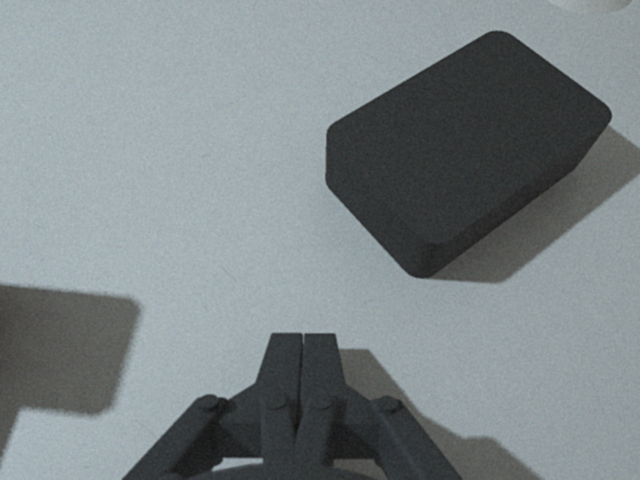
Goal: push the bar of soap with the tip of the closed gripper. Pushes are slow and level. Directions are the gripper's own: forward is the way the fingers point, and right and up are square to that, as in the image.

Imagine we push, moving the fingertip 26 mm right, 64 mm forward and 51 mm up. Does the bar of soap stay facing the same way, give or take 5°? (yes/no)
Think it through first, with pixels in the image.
The push goes from (303, 348) to (380, 130).
In the image, it goes mostly up.
The center of mass is at (461, 147). Projected to the push's height, it's at (458, 155).
The push's line passes left of the center of mass.
Pushing up, left of the center of mass, turns it clockwise.
Answer: no

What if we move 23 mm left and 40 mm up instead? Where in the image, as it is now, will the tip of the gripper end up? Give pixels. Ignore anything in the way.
(212, 219)
